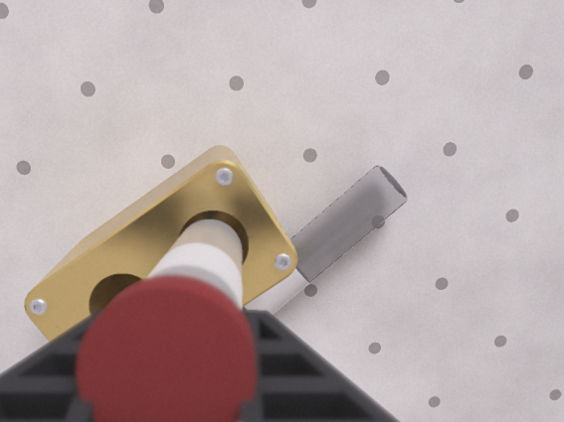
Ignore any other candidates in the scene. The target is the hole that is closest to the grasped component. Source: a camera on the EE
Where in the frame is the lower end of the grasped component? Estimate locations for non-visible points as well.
[209, 251]
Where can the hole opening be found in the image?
[213, 245]
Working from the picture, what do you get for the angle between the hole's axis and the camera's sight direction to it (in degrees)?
13
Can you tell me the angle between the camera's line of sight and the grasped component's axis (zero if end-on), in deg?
9
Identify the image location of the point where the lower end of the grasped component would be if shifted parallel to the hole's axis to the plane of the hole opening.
[209, 249]
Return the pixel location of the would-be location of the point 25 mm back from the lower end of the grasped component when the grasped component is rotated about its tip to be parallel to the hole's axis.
[209, 272]
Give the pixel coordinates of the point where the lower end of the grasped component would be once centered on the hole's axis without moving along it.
[213, 247]
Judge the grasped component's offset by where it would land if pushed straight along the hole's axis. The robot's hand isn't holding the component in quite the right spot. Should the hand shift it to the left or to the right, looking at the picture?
It should shift it to the right.
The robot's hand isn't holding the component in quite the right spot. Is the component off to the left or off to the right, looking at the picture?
It's off to the left.
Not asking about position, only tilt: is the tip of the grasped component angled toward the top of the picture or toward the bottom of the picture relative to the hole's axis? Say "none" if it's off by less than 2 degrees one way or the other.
down
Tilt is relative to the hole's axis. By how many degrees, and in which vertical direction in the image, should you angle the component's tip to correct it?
4° up
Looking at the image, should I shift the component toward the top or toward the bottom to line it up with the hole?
Shift it toward the top of the image.
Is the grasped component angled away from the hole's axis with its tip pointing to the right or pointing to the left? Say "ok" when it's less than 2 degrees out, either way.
right
